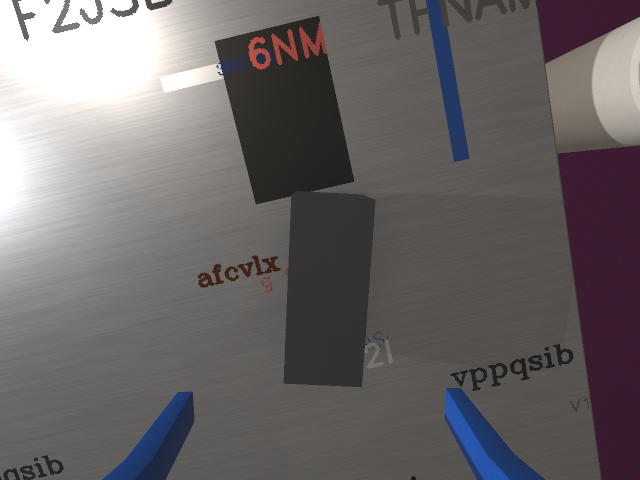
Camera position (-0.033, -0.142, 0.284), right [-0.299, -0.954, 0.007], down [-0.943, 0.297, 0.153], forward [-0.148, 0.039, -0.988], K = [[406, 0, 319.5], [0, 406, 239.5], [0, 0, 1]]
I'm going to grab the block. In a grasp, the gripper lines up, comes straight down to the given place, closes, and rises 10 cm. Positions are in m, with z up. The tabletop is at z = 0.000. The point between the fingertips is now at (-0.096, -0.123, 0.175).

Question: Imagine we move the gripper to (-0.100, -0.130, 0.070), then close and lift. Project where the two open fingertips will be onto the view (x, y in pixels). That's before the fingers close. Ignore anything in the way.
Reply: (265, 302) and (398, 301)

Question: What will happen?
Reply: The fingers miss it, and close on air.

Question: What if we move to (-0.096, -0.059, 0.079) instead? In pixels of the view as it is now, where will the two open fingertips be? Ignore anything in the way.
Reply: (132, 340) and (270, 338)

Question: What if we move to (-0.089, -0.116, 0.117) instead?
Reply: (213, 322) and (382, 320)
